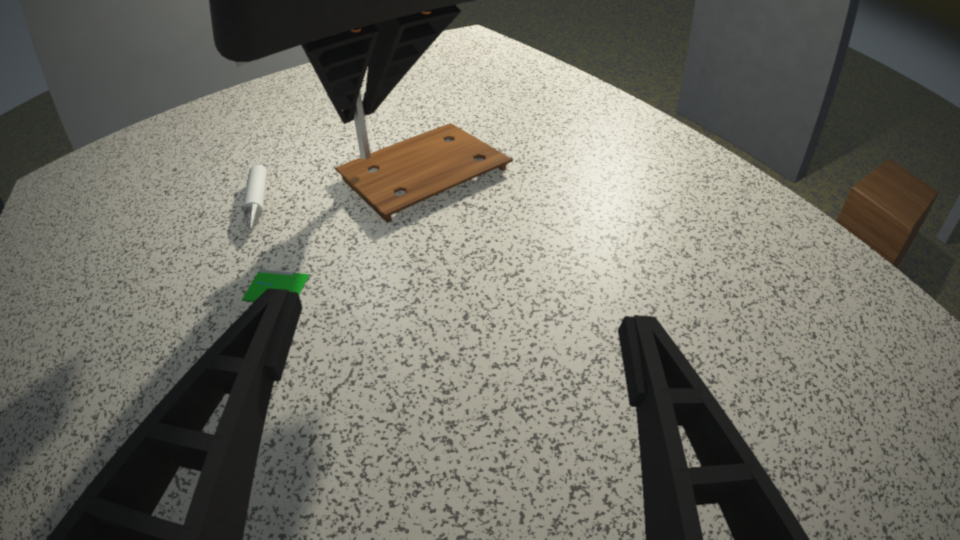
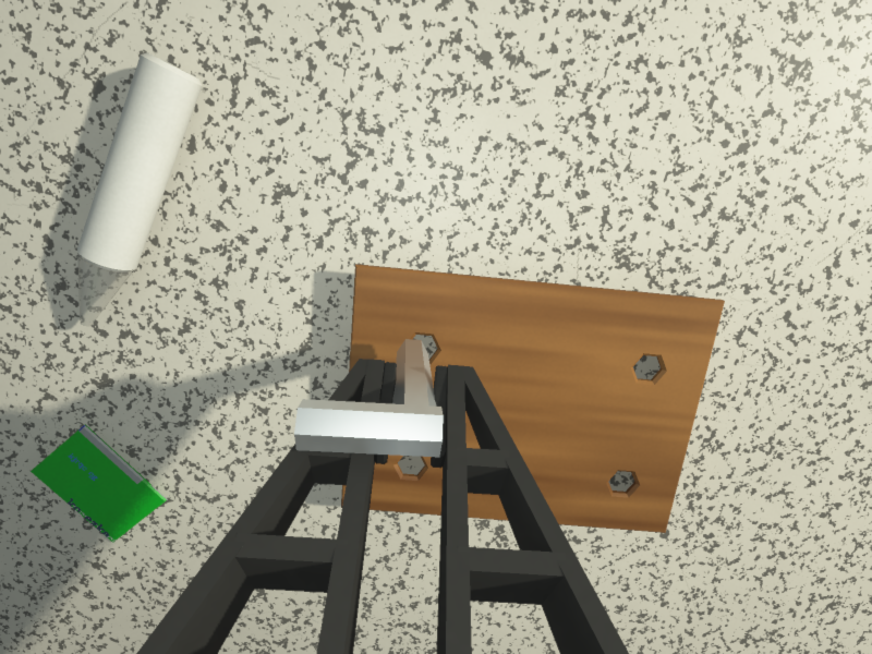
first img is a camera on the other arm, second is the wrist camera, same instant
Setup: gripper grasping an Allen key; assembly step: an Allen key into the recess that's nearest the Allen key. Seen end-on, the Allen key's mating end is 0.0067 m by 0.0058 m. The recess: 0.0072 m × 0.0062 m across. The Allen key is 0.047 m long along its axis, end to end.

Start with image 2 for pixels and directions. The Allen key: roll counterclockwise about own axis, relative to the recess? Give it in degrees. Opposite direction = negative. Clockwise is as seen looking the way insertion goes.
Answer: 1

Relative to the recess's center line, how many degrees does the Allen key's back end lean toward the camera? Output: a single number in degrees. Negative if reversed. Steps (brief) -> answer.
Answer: If it were straight, the Allen key would be seen about 18° from end-on
It's seen about 14° from end-on
Its back end leans 18 - 14 = 4° toward the camera, so its tip points away from the camera
Answer: 4

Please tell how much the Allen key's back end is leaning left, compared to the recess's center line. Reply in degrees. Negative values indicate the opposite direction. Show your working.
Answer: Tip at (412, 352)
30 mm back along its center line: (414, 397)
If it were straight, that would be at (407, 411)
The difference has a component of 6.2 px right
At about 6.24 px/mm, that's 6.2 / 6.24 = 1.0 mm
Its back end leans asin(1.0 / 30) = 2° that way, so its tip points left
Answer: -2

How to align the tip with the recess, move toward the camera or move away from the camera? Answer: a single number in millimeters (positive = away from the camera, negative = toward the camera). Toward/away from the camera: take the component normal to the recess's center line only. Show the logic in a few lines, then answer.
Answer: Image 2: tip at (412, 352), recess at (422, 348)
Image 1: tip at (366, 157), recess at (372, 168)
Let g be the gap along the axis, d the offset away from image 2's camera, and s the offset to the right in image 2
s ≈ -2.2 mm
In image 2 it looks 0.8 mm out along the axis: 0.31 g + 0.95 d + 0.03 s = 0.8
In image 1 it looks 7.3 mm out along the axis: 0.86 g - 0.46 d + 0.21 s = 7.3
Solving: g = 8.1 mm, d = -1.7 mm
Answer: 1.7

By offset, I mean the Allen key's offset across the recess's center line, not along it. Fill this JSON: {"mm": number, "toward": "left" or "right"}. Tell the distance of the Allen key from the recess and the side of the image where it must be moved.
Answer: {"mm": 2.2, "toward": "right"}

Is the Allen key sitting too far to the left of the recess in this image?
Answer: Yes
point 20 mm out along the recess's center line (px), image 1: (367, 138)
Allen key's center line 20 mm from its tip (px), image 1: (360, 125)
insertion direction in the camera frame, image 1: [0.02, 0.73, 0.69]
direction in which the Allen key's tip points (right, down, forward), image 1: [0.05, 0.78, 0.62]
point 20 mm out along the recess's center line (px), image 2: (421, 380)
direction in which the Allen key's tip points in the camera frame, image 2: [-0.05, -0.19, 0.98]
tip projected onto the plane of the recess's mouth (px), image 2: (413, 341)
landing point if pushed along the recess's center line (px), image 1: (368, 169)
